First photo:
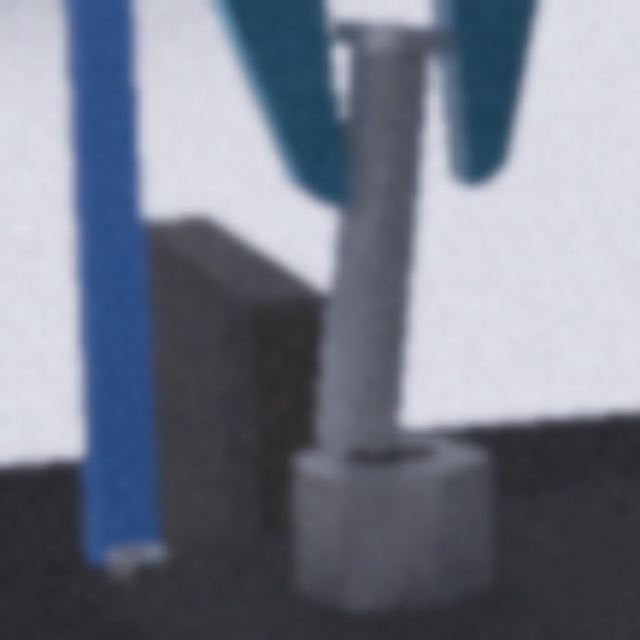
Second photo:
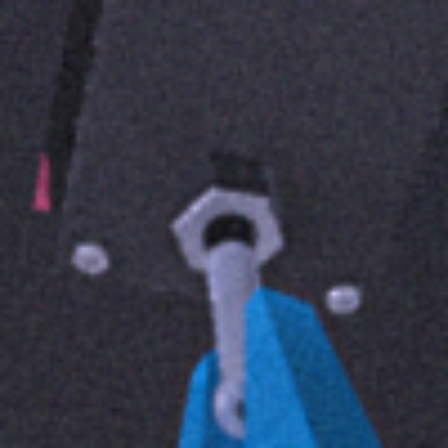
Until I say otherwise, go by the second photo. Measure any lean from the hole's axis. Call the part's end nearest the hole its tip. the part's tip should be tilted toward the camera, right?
yes

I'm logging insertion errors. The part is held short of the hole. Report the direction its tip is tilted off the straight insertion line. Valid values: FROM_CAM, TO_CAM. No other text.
FROM_CAM

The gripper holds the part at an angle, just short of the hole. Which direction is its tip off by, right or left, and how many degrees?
Left, 3 degrees

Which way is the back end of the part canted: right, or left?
It's canted right.

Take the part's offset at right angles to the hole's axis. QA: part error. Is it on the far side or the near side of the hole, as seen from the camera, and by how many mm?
Far side, 3 mm
